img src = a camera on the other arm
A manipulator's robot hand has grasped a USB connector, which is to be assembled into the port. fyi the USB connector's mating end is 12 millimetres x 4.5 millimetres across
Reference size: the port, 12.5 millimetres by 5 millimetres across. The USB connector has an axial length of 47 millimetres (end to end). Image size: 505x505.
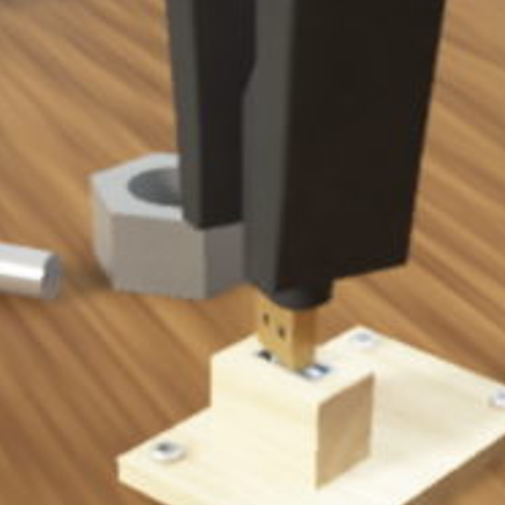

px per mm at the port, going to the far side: 3.0
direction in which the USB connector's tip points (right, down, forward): [-0.05, 0.83, 0.55]
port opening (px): [293, 362]
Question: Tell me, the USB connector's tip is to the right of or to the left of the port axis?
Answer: left
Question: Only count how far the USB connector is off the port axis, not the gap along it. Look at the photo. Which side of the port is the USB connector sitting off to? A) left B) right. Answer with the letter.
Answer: A
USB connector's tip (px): [285, 354]
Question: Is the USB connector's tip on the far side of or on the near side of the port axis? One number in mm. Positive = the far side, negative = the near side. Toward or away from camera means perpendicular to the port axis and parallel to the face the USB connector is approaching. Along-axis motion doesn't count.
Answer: 2.3
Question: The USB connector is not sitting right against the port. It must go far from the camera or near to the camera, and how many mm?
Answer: Near to the camera, by 2.3 mm.
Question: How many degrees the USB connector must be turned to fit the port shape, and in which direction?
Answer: 21° counterclockwise
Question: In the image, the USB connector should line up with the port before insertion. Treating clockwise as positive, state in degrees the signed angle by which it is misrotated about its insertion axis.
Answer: +21°
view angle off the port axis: 61°
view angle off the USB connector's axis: 61°
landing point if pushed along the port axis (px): [285, 355]
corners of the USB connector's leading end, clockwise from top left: [256, 341], [280, 335], [316, 367], [291, 373]
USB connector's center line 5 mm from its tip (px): [286, 326]
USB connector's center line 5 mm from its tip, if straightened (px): [286, 326]
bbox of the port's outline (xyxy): [253, 344, 333, 381]
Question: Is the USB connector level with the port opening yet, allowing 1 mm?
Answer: yes
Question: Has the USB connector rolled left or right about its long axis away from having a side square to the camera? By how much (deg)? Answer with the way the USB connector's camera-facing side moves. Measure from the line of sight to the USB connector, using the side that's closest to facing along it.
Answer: right, 29°
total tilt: 0°
